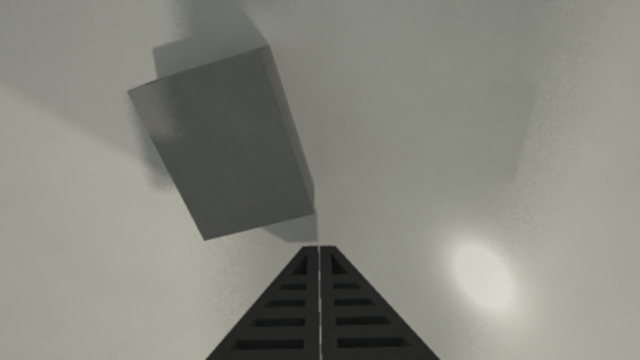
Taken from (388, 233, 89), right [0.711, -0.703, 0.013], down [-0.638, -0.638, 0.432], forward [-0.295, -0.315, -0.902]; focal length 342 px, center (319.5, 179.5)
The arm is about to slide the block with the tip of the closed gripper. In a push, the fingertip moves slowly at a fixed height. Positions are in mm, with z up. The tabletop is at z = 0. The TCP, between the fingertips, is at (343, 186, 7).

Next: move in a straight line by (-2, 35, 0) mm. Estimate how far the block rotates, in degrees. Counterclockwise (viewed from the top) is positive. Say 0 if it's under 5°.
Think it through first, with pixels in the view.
The push goes from (319, 259) to (222, 191).
In the view, it goes mostly left.
The center of mass is at (235, 146).
The push's line passes below the center of mass.
Pushing left, below the center of mass, turns it clockwise.
Answer: -20
